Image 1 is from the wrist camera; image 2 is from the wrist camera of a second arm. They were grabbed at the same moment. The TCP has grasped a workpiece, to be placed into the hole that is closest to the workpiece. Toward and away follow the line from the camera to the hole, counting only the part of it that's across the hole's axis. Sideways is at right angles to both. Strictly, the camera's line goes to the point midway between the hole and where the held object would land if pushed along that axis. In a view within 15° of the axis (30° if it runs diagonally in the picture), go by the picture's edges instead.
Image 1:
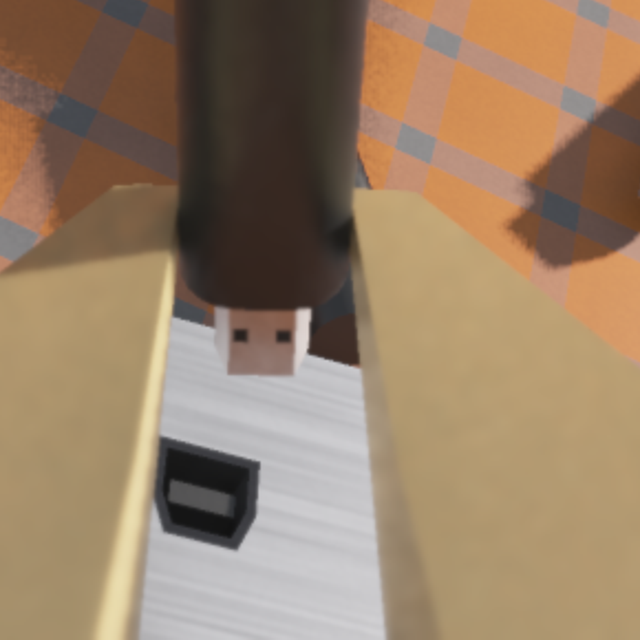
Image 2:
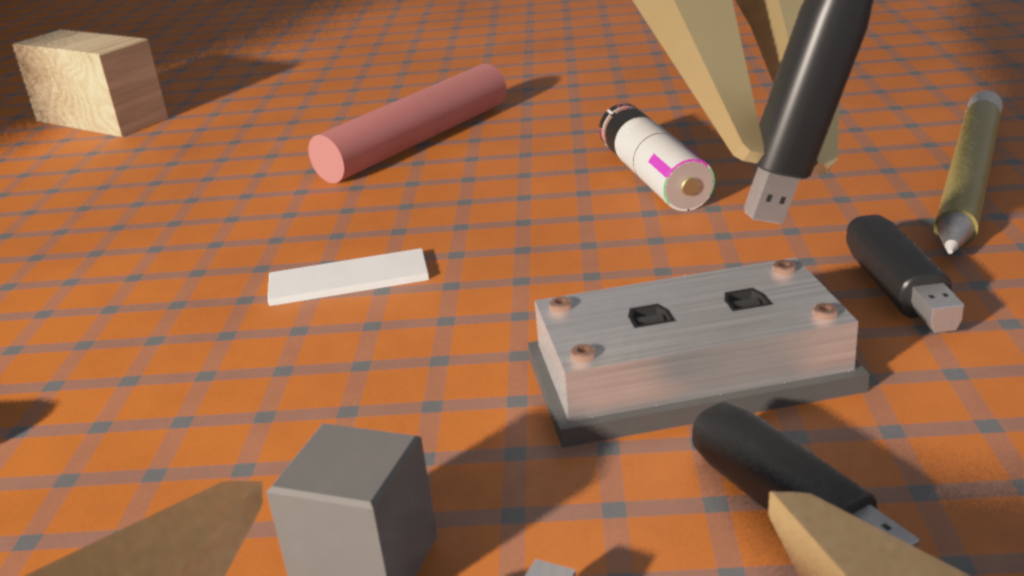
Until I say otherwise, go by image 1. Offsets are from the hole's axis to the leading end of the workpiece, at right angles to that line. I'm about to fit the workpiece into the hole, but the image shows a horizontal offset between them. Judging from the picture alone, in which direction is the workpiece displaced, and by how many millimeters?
Left, 3 mm.
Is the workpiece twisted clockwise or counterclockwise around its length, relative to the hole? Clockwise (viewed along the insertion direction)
Counterclockwise
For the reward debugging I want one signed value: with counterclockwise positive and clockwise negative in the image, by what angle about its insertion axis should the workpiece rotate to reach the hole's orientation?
-3°
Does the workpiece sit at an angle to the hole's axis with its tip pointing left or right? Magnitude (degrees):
Right, 18°
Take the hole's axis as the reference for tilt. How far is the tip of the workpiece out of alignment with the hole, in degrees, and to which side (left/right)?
18 degrees, right
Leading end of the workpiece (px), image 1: (261, 341)
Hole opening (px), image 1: (204, 494)
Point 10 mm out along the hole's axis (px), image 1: (241, 438)
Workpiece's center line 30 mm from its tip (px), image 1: (268, 98)
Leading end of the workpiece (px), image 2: (760, 215)
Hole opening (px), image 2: (745, 298)
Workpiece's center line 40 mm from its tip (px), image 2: (822, 47)
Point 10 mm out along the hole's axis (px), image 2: (746, 262)
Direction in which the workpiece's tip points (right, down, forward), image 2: [-0.24, 0.88, 0.41]
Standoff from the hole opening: 22 mm
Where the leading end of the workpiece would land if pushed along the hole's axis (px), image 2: (758, 299)
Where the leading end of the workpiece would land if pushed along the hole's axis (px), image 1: (179, 473)
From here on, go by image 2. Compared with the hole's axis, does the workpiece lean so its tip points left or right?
Left
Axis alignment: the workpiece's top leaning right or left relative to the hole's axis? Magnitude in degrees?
Right, 18°
